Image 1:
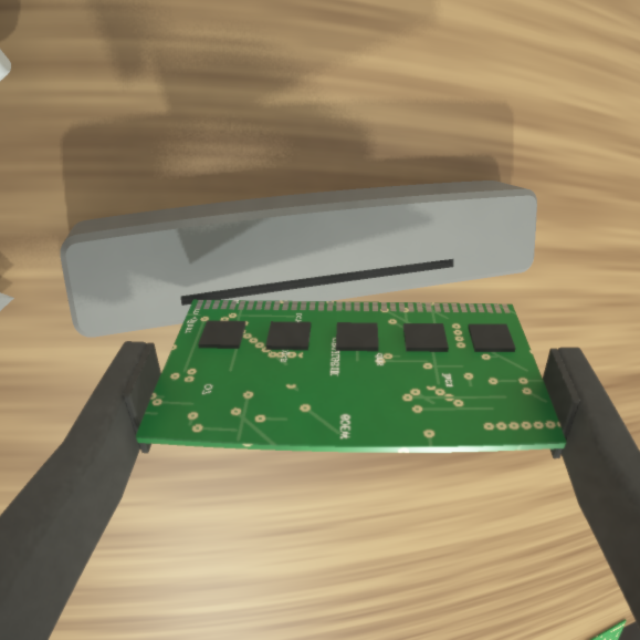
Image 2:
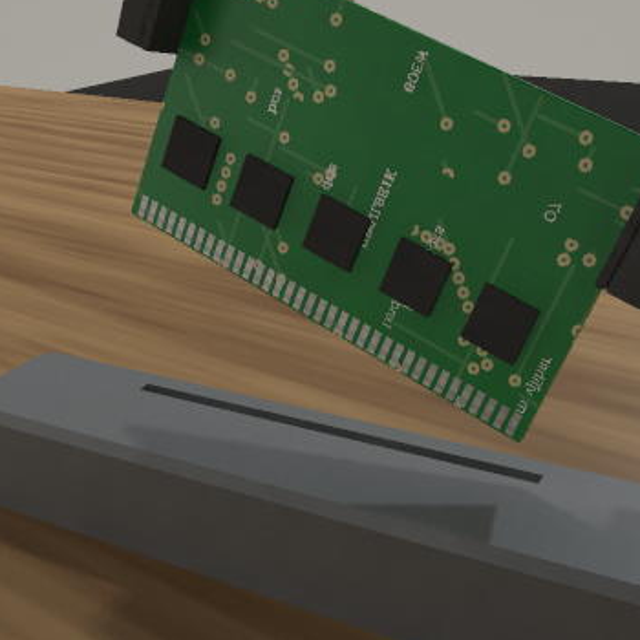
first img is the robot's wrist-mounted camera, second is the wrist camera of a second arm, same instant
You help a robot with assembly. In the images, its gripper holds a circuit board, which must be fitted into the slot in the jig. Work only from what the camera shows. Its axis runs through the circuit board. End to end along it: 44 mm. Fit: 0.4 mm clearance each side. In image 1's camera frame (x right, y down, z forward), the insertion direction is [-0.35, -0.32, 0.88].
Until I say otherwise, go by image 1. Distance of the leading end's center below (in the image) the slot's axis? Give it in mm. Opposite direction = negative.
0.1
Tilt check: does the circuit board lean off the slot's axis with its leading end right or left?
right
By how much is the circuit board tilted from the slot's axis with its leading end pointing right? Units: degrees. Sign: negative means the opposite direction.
20
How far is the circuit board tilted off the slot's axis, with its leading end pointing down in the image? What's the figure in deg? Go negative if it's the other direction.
-13
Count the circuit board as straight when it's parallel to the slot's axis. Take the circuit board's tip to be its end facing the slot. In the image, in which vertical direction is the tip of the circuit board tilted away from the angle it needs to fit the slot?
Up
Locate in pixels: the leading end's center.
(352, 304)
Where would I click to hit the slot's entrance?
(326, 279)
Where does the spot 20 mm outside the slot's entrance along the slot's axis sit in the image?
(353, 304)
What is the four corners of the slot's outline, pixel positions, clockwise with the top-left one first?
(183, 295), (451, 258), (451, 267), (184, 305)
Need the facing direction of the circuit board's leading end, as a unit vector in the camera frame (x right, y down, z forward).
[0.01, -0.54, 0.84]
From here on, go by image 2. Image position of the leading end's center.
(312, 318)
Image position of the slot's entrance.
(320, 428)
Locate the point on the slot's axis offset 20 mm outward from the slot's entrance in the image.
(312, 314)
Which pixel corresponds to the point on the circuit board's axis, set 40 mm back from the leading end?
(412, 67)
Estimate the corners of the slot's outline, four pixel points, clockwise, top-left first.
(142, 390), (151, 384), (538, 474), (533, 482)
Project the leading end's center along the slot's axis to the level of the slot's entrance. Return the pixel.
(320, 427)
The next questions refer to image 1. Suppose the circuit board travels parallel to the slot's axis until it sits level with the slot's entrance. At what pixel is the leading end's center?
(326, 280)
